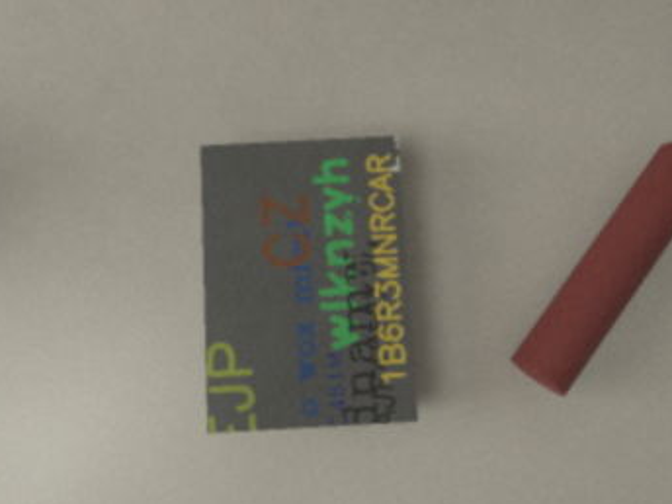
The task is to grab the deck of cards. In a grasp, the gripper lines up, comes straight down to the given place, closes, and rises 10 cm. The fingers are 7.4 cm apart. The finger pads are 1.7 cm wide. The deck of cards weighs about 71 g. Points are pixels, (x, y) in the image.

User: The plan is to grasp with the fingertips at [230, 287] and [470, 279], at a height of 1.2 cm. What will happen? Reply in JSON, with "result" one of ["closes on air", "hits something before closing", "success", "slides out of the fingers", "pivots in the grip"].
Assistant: {"result": "hits something before closing"}
